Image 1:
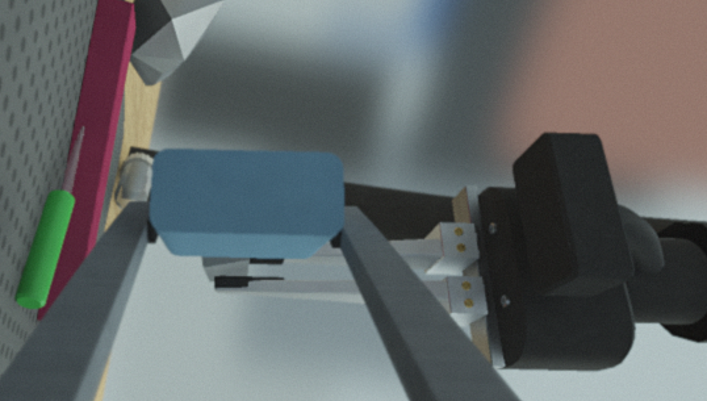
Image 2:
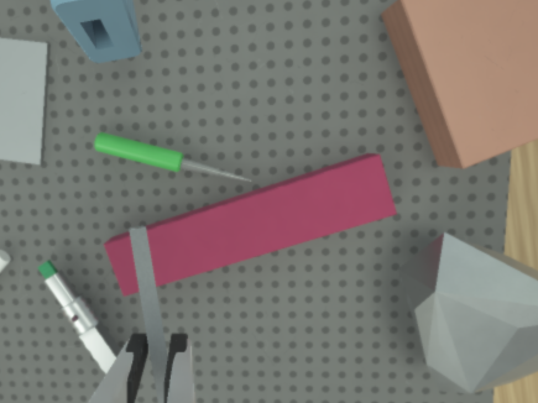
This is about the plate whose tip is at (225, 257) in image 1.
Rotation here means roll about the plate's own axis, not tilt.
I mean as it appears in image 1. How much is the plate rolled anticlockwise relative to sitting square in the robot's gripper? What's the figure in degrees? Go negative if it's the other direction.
10
